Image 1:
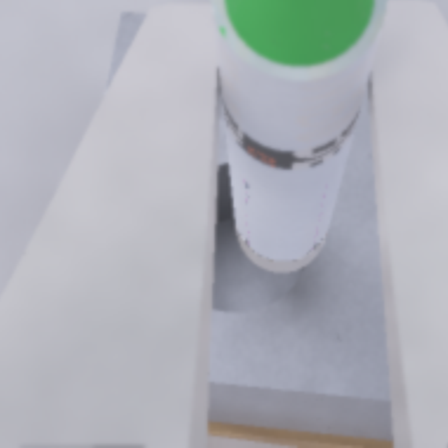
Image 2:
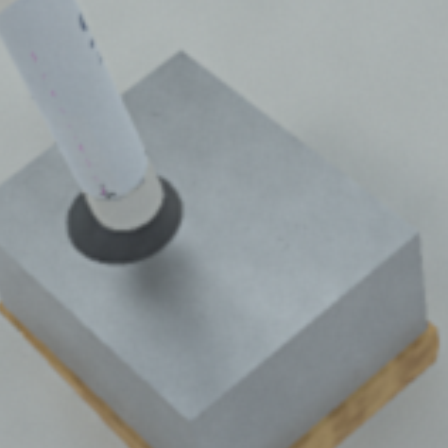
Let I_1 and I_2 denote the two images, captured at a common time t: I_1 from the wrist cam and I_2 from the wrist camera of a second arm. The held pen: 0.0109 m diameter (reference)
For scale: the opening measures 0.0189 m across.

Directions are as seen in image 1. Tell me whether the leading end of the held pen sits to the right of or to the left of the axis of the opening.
Right
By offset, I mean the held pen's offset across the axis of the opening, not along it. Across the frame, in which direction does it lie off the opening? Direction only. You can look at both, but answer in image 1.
right
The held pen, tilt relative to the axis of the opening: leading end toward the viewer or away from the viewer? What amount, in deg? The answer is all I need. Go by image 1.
Away, 7.6 degrees
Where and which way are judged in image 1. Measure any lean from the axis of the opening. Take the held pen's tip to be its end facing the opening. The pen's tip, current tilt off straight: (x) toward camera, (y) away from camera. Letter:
y
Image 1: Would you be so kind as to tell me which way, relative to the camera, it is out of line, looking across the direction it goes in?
Toward the camera
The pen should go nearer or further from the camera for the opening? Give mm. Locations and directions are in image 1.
Further, 2.5 mm.
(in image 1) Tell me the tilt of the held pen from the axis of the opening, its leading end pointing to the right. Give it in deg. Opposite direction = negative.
-0.8
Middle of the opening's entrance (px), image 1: (238, 234)
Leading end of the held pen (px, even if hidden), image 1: (281, 225)
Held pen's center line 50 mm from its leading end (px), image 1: (289, 121)
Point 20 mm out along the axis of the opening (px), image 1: (230, 181)
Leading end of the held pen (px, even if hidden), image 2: (129, 202)
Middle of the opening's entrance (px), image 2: (124, 216)
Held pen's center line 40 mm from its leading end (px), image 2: (51, 45)
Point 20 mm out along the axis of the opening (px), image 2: (99, 135)
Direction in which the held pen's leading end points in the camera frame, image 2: [0.21, 0.46, 0.86]
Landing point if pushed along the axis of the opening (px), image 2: (141, 242)
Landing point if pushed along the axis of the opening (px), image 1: (282, 250)
